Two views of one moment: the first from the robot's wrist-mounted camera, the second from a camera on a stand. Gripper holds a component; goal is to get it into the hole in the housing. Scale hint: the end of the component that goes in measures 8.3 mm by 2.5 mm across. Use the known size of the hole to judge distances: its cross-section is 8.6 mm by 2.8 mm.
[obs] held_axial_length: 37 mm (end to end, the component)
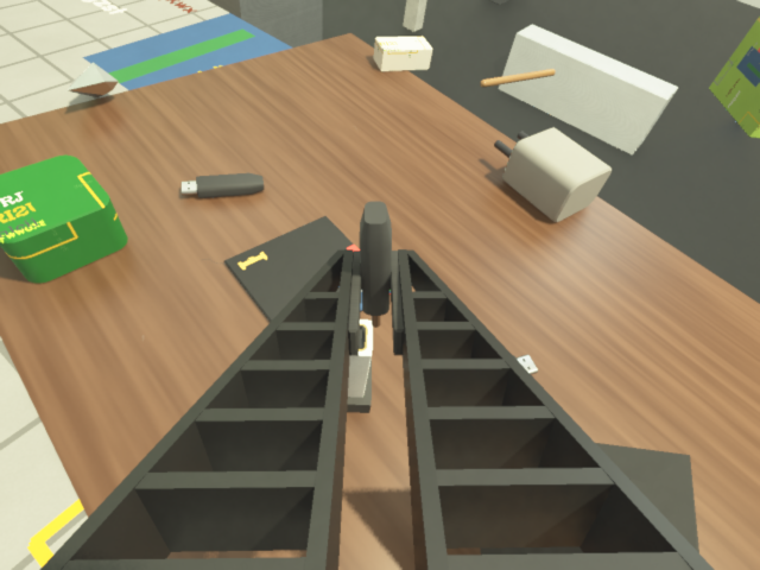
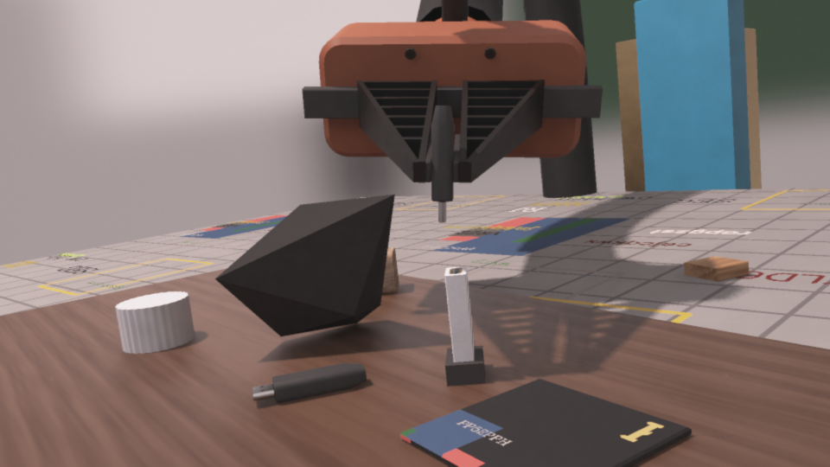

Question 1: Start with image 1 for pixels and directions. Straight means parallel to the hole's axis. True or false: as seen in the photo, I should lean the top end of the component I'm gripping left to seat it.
False
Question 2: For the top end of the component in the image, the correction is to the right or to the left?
right
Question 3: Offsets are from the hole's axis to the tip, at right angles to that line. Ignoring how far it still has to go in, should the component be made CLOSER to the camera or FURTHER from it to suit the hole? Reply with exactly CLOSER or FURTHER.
FURTHER
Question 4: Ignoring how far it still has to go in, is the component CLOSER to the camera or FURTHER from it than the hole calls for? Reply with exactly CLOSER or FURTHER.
CLOSER
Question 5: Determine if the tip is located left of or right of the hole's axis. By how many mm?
right, 3 mm
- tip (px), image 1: (375, 315)
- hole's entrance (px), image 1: (360, 337)
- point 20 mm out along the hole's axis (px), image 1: (366, 297)
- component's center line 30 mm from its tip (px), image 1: (375, 237)
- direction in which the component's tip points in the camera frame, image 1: [-0.01, 0.61, 0.79]
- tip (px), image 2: (442, 221)
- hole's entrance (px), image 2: (455, 271)
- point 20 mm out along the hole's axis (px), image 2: (449, 210)
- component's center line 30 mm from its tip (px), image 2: (443, 129)
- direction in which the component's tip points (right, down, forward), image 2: [0.00, 0.99, 0.15]
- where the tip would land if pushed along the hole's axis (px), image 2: (447, 269)
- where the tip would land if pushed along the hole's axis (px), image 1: (370, 346)
